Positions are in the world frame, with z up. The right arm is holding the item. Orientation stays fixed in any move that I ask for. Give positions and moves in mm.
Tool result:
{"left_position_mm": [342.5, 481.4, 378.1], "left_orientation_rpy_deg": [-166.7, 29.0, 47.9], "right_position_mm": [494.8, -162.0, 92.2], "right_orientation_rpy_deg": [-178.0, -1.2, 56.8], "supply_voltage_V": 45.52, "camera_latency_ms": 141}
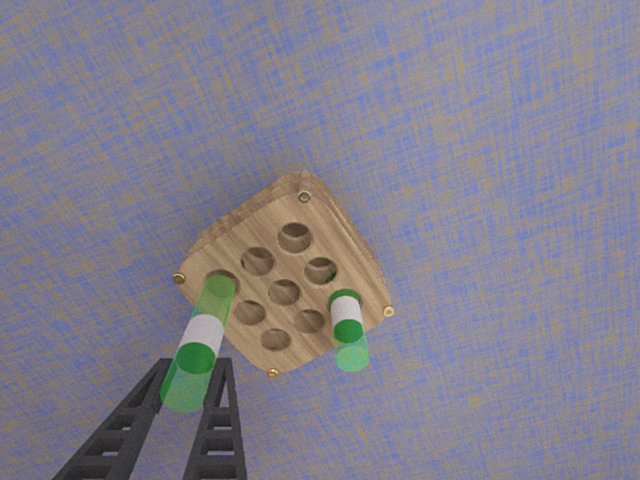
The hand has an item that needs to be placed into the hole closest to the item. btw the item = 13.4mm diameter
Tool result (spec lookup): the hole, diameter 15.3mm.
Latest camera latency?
141 ms
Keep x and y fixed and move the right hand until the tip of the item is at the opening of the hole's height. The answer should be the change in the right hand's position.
[0.0, 0.0, -2.9]
